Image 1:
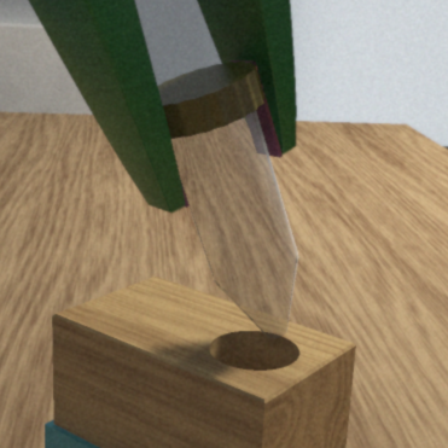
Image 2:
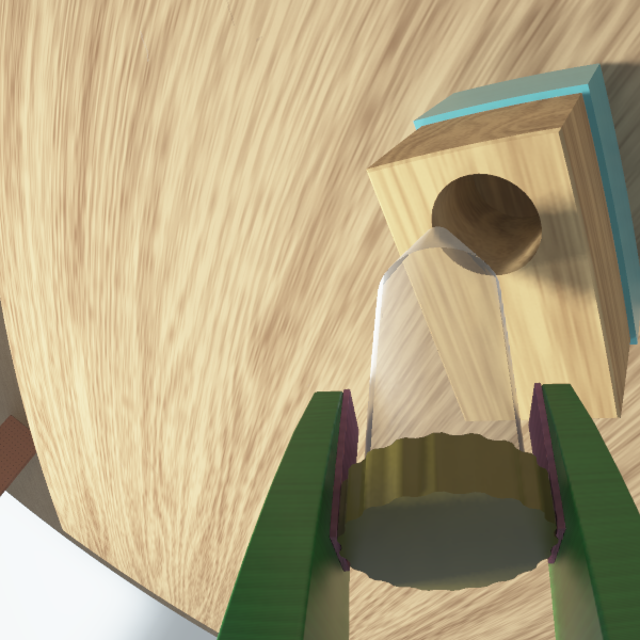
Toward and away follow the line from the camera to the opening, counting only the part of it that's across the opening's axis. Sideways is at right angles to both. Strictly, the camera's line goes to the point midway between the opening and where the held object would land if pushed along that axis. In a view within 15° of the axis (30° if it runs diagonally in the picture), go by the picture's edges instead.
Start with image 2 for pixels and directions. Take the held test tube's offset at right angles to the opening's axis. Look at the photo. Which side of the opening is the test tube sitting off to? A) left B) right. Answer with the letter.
A
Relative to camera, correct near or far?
Near
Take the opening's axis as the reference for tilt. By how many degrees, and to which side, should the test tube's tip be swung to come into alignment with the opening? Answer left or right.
20 degrees, right
